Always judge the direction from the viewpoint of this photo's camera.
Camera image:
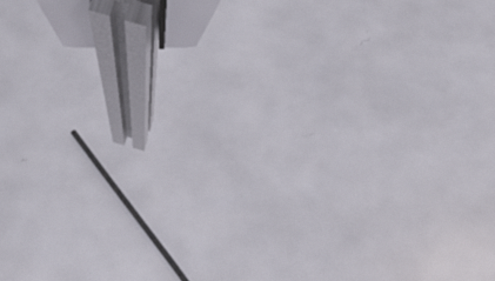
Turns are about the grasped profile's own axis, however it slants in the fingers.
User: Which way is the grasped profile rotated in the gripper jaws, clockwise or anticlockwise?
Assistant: Clockwise
